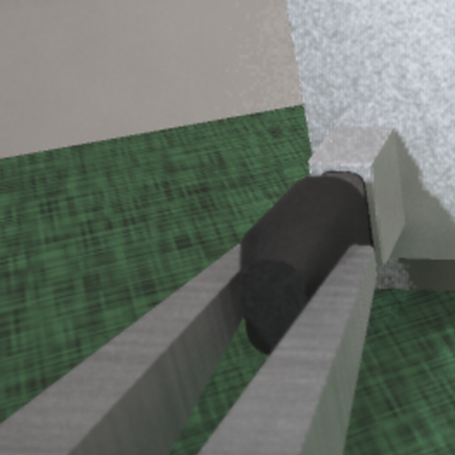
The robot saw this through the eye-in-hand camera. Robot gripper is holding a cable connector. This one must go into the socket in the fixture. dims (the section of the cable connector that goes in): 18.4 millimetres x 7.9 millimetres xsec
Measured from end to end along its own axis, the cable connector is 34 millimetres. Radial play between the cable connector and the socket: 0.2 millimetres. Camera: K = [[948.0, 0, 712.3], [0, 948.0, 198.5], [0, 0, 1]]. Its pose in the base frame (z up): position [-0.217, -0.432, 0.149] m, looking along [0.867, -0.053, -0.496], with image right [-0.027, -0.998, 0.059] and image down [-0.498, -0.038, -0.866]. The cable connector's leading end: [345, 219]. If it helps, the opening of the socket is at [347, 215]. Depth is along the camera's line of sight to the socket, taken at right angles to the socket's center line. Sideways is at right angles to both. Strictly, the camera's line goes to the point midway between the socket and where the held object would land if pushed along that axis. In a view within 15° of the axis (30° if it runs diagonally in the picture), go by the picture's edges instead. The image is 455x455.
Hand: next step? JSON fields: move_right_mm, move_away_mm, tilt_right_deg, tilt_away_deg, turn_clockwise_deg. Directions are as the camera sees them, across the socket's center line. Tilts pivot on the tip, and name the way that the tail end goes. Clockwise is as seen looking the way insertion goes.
{"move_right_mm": 0.0, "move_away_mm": 0.0, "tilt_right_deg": 3, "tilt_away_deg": 7, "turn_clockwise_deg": 0}

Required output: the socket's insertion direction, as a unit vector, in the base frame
[1.00, 0.00, 0.00]

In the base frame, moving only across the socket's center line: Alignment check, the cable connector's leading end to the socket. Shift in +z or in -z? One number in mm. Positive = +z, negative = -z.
0.0

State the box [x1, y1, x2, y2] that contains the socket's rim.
[319, 170, 373, 258]

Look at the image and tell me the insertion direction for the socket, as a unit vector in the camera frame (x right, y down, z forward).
[-0.03, -0.50, 0.87]

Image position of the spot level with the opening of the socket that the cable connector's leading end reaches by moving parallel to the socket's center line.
[347, 215]
